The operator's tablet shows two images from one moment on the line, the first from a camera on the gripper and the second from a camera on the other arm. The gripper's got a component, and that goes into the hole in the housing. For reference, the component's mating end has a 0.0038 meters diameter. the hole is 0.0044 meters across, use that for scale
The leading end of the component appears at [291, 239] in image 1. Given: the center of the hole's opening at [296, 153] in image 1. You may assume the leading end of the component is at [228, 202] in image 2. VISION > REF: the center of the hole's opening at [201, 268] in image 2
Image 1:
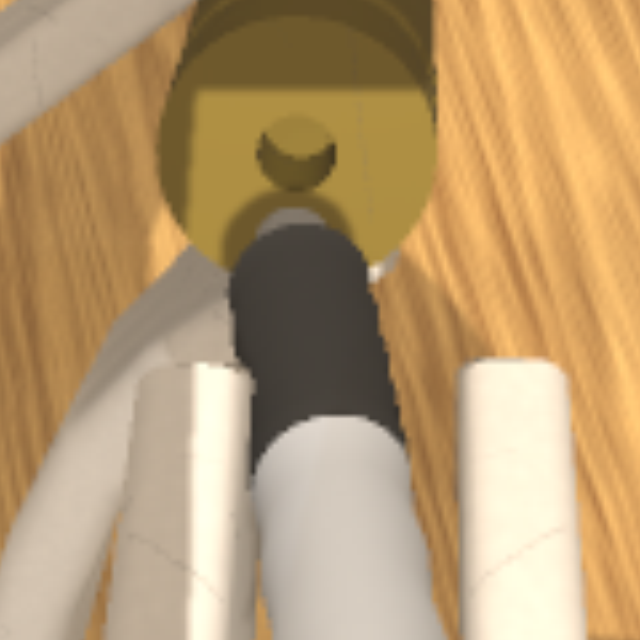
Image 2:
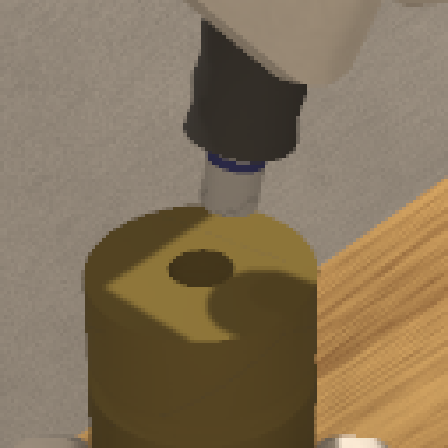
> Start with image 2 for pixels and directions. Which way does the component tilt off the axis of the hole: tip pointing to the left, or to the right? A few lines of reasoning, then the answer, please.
Tip at [228, 202]
10 mm back along its center line: [253, 61]
If it were straight, that would be at [227, 62]
The difference has a component of 26.6 px to the right
At about 16.05 px/mm, that's 26.6 / 16.05 = 1.7 mm
Its tail end leans asin(1.7 / 10) = 10° that way, so its tip points to the left
Answer: Left
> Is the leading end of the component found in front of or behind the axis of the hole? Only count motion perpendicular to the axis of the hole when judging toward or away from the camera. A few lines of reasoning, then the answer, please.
Image 2: tip at [228, 202], hole at [201, 268]
Image 1: tip at [291, 239], hole at [296, 153]
Let g be the gap along the axis, d the offset away from image 2's camera, and s the offset to the right in image 2
s ≈ 1.8 mm
In image 2 it looks 4.0 mm out along the axis: 0.83 g + 0.56 d - 0.01 s = 4.0
In image 1 it looks 4.3 mm out along the axis: 0.38 g - 0.7 d + 0.61 s = 4.3
Solving: g = 5.8 mm, d = -1.4 mm
Answer: In front
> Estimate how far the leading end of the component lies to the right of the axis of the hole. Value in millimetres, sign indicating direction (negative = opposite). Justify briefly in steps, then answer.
Tip at [228, 202], hole at [201, 268]
Gap along the axis ≈ 5.8 mm
Pushed straight in, it lands at [228, 280]
Its miss has a component of 27.4 px to the right
Scale that way ≈ 15.21 px/mm
Offset = 27.4 / 15.21 = 1.8 mm
Answer: 1.8
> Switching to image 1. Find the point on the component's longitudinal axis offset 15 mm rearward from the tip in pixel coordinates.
[318, 406]
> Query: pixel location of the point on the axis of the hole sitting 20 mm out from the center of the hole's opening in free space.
[271, 322]
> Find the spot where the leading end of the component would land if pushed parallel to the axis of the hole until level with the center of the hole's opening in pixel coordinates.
[298, 194]
